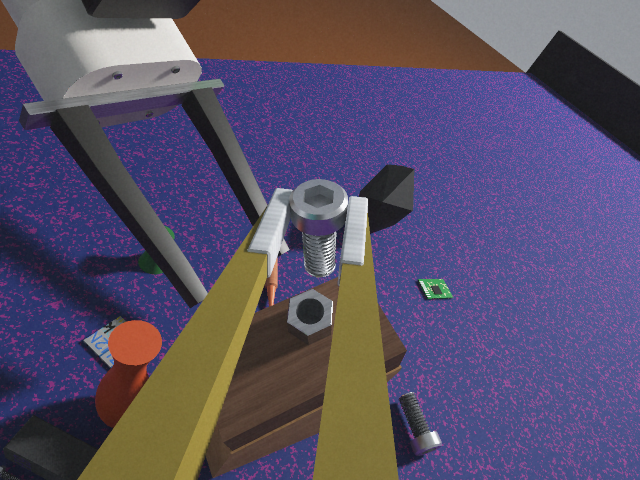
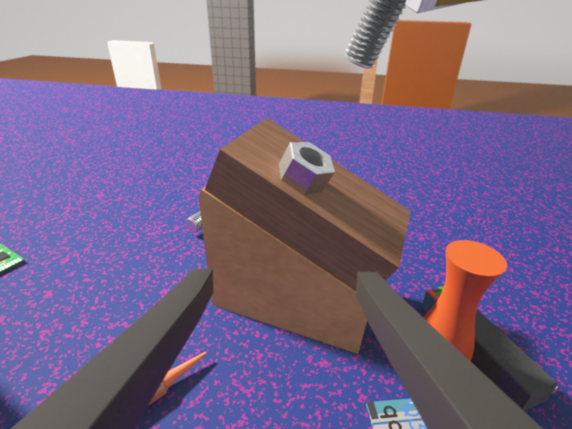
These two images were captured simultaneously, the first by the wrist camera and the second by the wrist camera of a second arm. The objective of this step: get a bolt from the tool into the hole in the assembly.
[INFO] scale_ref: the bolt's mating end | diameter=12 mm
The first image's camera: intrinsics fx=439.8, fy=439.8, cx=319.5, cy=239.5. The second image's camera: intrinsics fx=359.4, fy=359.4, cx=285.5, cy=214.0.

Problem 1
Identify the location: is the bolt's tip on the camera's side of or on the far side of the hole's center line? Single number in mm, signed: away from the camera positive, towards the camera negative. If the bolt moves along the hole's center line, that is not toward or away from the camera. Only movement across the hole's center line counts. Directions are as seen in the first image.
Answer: -0.4

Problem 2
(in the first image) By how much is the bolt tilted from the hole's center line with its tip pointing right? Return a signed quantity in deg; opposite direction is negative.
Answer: 0.7

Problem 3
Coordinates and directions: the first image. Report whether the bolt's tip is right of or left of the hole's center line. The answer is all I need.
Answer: Right

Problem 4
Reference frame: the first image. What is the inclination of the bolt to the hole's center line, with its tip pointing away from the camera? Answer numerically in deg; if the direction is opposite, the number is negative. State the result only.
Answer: -7.7

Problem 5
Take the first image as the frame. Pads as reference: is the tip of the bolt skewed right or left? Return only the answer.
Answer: Right
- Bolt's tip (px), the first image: [319, 265]
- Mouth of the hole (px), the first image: [310, 311]
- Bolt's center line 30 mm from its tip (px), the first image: [318, 209]
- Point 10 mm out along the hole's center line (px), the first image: [309, 301]
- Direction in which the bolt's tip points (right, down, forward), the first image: [0.01, 0.66, 0.75]
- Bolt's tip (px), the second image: [359, 60]
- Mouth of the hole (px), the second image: [312, 156]
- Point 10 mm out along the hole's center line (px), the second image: [323, 137]
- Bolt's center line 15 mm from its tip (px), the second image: [379, 18]
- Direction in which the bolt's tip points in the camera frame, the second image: [-0.32, 0.63, 0.71]
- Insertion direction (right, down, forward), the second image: [-0.41, 0.67, 0.61]
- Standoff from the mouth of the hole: 42.0 mm
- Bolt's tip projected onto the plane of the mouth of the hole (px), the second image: [307, 150]
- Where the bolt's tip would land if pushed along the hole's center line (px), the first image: [319, 311]

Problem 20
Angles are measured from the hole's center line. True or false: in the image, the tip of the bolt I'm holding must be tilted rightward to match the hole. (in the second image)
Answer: False

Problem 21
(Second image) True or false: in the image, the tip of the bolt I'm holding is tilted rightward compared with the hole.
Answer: True
